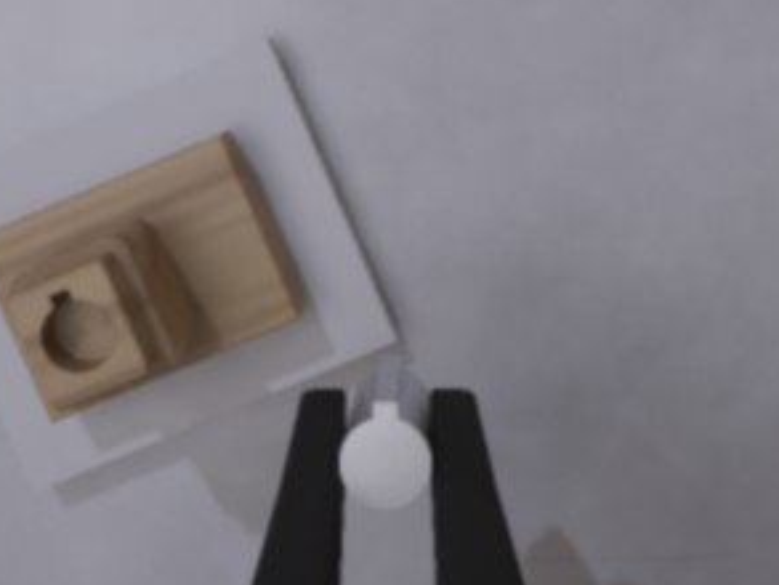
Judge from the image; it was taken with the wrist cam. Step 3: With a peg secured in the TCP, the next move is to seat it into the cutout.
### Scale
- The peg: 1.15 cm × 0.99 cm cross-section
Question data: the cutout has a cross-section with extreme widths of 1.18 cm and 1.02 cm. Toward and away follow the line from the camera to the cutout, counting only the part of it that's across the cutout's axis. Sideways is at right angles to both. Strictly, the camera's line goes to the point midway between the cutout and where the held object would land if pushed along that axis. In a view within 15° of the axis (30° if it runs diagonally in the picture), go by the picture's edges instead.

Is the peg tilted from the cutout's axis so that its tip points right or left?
right

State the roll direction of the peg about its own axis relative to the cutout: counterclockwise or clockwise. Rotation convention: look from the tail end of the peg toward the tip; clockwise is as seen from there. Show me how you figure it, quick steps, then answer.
Across its tip, its midline runs from (354, 404) to (429, 404)
Matched to the cutout, that would run from (357, 418) to (426, 390)
So it's rolled about 23° clockwise
Answer: clockwise

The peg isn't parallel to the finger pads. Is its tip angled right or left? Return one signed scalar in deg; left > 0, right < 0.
-2

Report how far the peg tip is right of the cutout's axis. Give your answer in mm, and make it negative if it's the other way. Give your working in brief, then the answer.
Tip at (391, 404), cutout at (77, 336)
Gap along the axis ≈ 11.8 mm
Pushed straight in, it lands at (391, 380)
Its miss has a component of 300.4 px right
Scale that way ≈ 7.16 px/mm
Offset = 300.4 / 7.16 = 42.0 mm
Answer: 42.0

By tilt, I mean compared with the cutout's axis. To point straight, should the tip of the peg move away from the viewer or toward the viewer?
toward

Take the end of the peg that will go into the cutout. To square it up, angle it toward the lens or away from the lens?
Toward the lens

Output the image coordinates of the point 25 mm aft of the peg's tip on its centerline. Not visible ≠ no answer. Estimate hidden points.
(385, 458)

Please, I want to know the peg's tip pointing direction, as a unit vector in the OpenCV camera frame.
[0.03, -0.01, 1.00]

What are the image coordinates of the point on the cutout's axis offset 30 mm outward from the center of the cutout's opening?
(12, 396)

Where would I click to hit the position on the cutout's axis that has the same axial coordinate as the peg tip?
(55, 357)
